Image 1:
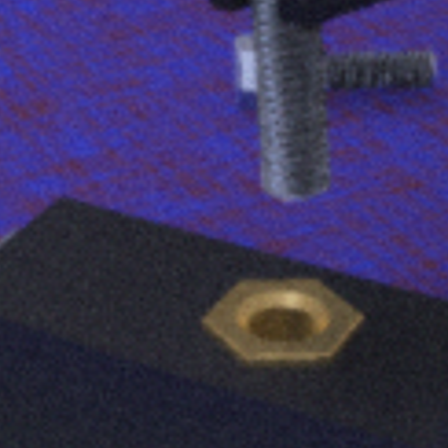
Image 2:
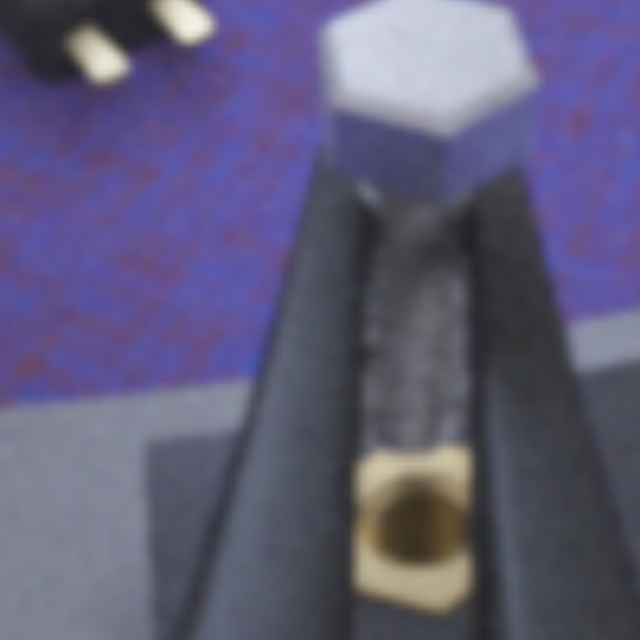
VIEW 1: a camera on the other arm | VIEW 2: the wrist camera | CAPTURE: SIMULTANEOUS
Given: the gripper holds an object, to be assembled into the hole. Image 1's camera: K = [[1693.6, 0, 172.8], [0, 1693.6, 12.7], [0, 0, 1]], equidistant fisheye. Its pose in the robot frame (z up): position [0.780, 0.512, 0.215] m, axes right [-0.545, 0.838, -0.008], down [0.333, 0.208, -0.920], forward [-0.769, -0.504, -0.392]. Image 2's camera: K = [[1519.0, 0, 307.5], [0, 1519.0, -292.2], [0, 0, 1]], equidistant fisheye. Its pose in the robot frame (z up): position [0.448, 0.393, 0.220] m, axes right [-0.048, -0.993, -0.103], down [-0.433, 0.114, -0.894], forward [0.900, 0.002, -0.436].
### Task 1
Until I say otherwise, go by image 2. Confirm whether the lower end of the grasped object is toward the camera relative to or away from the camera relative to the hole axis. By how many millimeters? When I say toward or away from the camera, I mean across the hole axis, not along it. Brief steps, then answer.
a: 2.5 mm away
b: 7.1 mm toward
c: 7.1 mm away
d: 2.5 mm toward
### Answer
Image 2: leading end at [407, 421], hole at [422, 518]
Image 1: leading end at [297, 186], hole at [282, 316]
Let g be the gap along the axis, d the offset away from image 2's camera, and s the offset to the right in image 2
s ≈ -0.6 mm
In image 2 it looks 11.8 mm out along the axis: 0.55 g + 0.84 d = 11.8
In image 1 it looks 22.3 mm out along the axis: 0.84 g - 0.48 d + 0.27 s = 22.3
Solving: g = 25.3 mm, d = -2.5 mm
Answer: d

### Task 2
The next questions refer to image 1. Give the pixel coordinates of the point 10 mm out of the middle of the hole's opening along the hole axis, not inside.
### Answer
[284, 268]

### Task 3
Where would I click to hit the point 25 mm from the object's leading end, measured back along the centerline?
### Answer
[288, 50]

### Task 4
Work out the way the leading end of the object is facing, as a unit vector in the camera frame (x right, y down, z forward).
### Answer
[0.08, 0.94, 0.34]

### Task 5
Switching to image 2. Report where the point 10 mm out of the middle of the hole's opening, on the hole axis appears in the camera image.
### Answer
[417, 476]

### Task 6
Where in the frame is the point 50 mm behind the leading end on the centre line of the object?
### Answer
[423, 103]

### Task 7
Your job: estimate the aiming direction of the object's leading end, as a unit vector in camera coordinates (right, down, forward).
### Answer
[0.01, 0.90, 0.44]

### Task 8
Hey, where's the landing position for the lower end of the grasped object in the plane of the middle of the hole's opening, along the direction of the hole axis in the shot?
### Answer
[419, 535]

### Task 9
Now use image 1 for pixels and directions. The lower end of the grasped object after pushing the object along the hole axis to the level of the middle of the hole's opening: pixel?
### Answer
[293, 310]

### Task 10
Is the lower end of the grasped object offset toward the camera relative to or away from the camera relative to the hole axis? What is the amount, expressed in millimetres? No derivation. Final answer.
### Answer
Away, 2.0 mm

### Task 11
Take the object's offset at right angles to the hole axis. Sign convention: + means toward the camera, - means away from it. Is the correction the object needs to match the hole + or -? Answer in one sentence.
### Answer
The correction is +.
